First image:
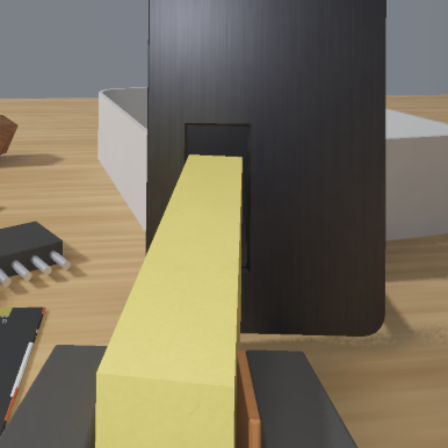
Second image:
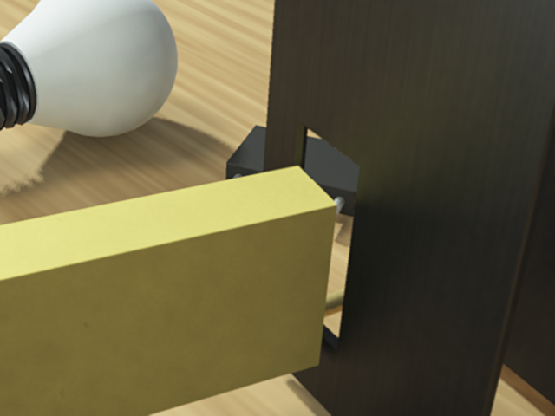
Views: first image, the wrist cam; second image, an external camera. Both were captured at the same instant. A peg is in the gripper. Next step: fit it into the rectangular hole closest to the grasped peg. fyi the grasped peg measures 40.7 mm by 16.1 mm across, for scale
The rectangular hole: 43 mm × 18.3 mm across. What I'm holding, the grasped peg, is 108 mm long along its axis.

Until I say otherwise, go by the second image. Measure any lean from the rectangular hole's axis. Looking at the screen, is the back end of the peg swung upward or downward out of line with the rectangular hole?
upward
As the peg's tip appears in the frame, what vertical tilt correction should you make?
Tip tilted up
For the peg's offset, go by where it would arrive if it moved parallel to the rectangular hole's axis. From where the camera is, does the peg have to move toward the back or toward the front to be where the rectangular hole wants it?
front
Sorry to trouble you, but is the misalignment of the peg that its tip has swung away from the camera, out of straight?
No
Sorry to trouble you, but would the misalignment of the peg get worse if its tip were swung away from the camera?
No
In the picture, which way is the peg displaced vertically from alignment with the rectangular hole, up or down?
Down
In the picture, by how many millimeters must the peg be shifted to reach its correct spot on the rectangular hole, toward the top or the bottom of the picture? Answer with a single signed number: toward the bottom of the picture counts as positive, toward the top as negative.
-5.2 mm
